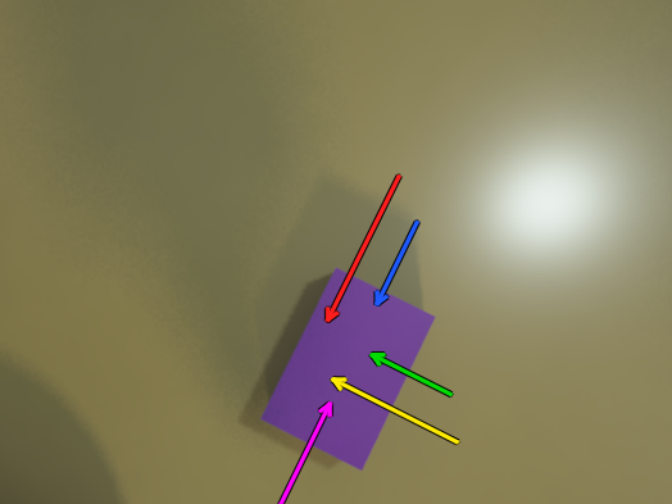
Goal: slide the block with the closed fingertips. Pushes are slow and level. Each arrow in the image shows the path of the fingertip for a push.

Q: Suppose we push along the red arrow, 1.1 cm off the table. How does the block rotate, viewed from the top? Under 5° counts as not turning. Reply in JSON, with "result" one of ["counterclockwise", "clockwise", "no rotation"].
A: {"result": "counterclockwise"}
